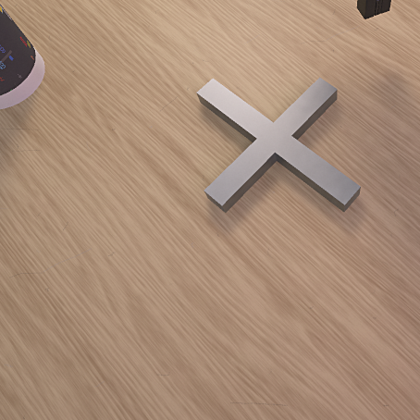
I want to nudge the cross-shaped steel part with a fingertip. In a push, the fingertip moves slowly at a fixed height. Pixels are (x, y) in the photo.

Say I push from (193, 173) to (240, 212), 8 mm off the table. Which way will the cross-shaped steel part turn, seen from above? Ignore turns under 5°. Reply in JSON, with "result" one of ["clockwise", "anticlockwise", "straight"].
{"result": "anticlockwise"}
